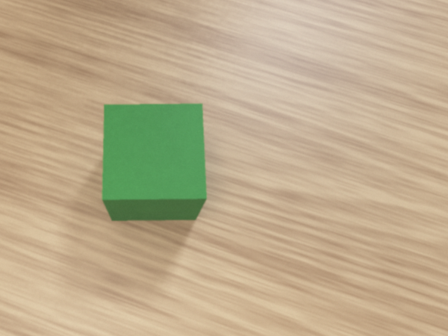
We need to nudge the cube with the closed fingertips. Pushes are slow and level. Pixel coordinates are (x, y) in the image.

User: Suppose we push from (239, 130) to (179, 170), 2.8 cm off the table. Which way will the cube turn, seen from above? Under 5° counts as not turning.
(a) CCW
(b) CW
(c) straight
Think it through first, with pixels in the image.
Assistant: In the image, it goes mostly left.
The center of mass is at (153, 166). Projected to the push's height, it's at (153, 161).
The push's line passes below the center of mass.
Pushing left, below the center of mass, turns it clockwise.
Answer: b
